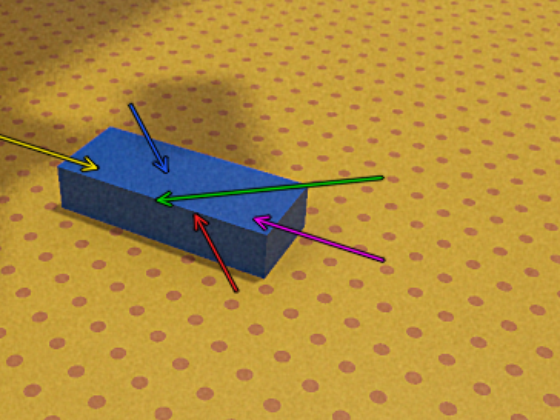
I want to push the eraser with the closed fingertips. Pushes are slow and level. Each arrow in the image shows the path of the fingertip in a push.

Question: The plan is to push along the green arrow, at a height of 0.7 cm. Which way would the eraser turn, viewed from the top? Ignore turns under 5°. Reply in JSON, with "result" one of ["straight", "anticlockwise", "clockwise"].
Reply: {"result": "clockwise"}
